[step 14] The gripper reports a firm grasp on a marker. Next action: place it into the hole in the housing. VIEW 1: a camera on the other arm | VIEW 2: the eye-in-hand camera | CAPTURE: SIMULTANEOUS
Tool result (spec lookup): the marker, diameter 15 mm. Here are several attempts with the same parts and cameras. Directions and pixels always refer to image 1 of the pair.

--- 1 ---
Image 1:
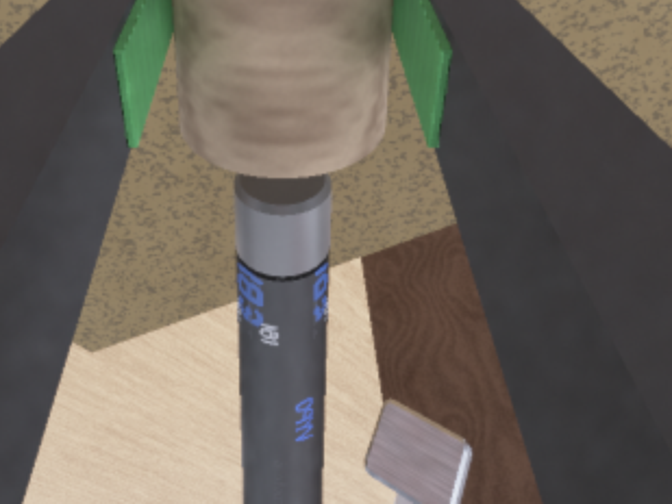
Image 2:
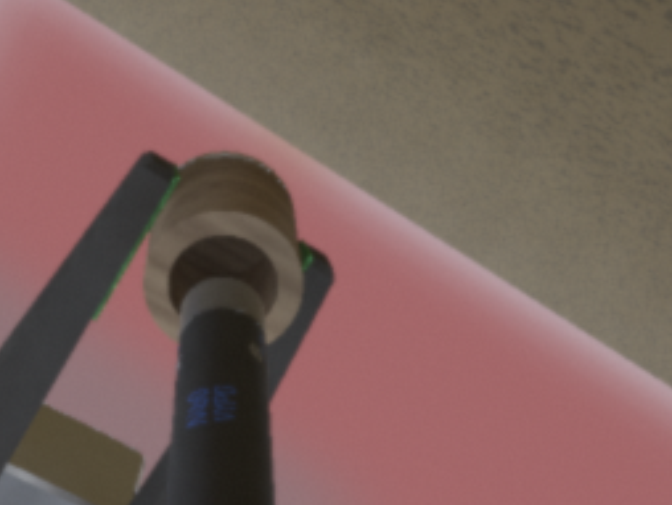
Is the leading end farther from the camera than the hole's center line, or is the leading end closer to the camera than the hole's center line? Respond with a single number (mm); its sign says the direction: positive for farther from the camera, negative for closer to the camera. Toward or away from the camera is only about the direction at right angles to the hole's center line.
0
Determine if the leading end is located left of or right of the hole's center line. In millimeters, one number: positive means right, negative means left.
0
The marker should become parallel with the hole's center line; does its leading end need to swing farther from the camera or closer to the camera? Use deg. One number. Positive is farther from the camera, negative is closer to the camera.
0
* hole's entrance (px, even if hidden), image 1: (282, 115)

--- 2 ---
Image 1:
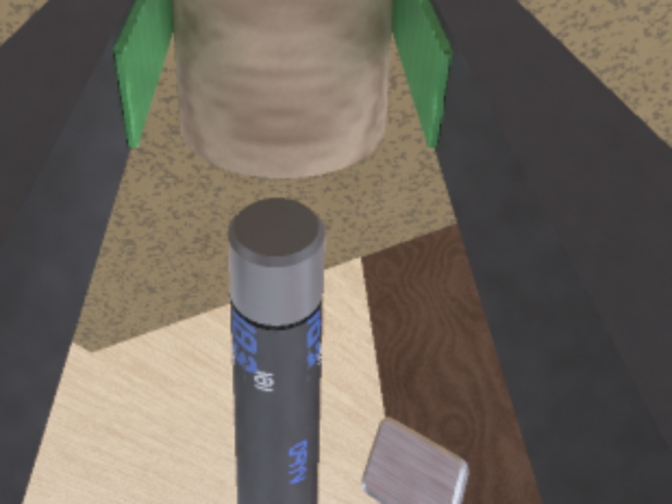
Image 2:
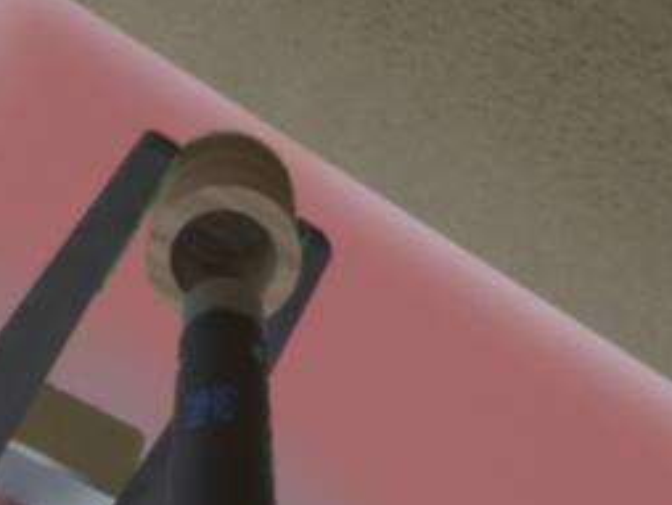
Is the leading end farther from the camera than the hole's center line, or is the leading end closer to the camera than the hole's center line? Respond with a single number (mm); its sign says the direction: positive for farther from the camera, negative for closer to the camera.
-1
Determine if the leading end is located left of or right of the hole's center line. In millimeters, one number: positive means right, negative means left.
-1
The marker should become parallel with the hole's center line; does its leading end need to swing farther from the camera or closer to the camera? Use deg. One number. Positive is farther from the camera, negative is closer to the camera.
0
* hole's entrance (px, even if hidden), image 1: (282, 115)

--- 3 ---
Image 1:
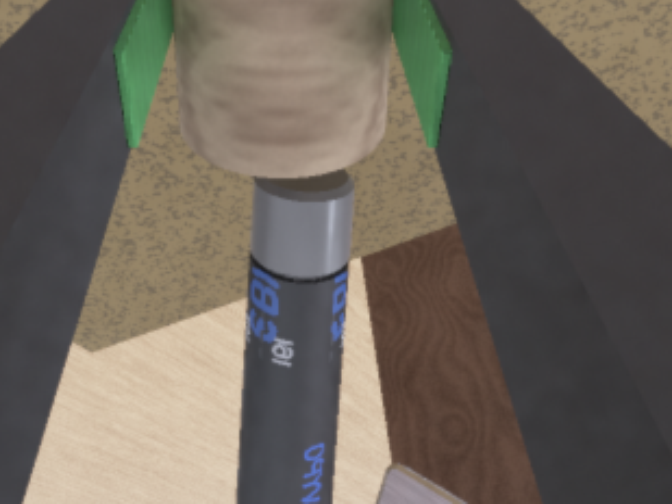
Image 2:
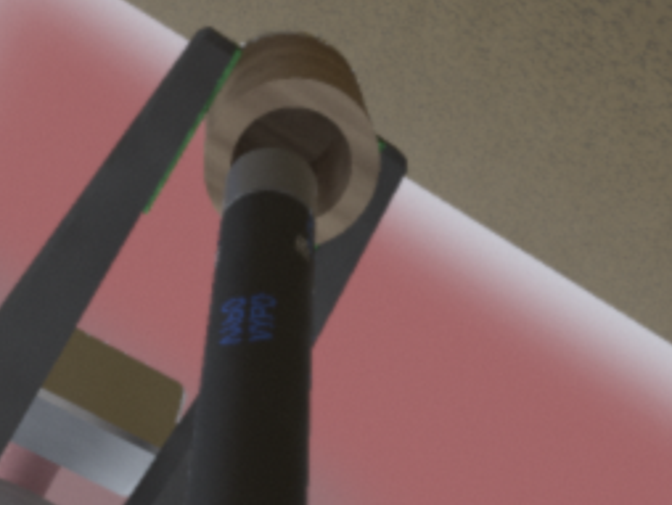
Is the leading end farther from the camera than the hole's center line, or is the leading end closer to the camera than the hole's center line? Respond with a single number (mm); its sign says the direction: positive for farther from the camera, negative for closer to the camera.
-2
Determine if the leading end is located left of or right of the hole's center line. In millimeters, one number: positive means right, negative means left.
+3
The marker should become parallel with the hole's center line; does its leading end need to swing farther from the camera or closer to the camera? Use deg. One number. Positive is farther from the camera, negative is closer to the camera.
-13
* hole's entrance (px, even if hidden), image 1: (282, 115)

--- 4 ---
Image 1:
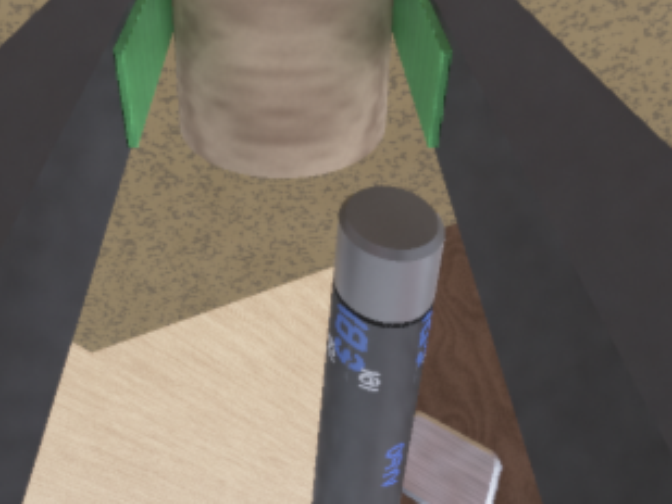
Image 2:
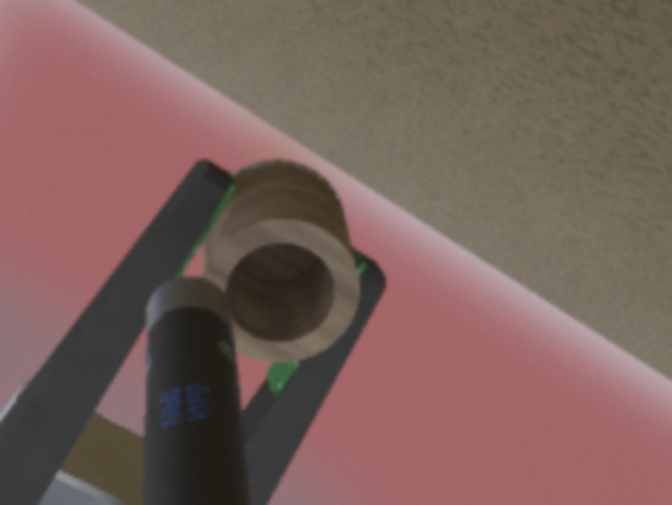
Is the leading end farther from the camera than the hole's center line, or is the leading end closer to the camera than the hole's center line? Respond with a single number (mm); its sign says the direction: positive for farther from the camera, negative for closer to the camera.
-5
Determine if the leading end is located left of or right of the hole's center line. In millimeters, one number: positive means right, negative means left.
+16
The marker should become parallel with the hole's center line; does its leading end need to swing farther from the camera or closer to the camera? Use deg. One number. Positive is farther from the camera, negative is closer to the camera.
+1
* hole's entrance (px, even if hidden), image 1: (282, 115)
